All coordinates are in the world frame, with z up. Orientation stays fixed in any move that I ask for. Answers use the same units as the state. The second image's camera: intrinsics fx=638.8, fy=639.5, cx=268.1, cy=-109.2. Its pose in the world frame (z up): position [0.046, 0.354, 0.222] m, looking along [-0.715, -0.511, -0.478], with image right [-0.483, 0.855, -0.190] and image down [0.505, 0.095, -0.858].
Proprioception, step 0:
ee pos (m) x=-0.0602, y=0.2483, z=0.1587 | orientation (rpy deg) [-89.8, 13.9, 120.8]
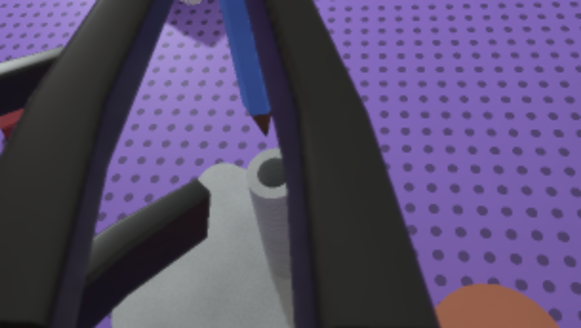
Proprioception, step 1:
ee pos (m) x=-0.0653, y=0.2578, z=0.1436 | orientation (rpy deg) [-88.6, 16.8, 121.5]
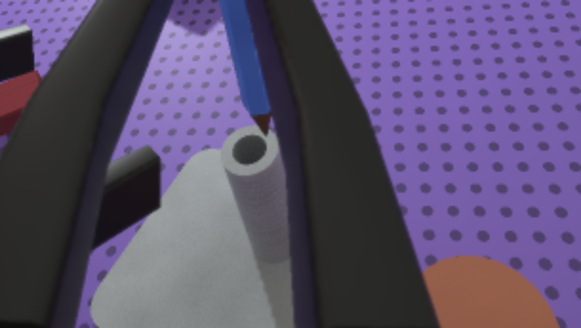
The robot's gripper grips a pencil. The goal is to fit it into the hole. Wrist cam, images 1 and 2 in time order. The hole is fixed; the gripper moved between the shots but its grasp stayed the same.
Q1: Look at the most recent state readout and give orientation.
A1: [-88.6, 16.8, 121.5]
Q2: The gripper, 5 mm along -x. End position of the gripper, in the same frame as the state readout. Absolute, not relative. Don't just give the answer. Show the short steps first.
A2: Now at x=-0.0653, y=0.2578, z=0.1436
Move by x=-0.0050, y=0.0000, z=0.0000
x: -0.0653 - 0.0050 = -0.0703
y: 0.2578 + 0.0000 = 0.2578
z: 0.1436 + 0.0000 = 0.1436
So: x=-0.0703, y=0.2578, z=0.1436
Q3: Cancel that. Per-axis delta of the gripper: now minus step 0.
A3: x=-0.0051, y=0.0095, z=-0.0151
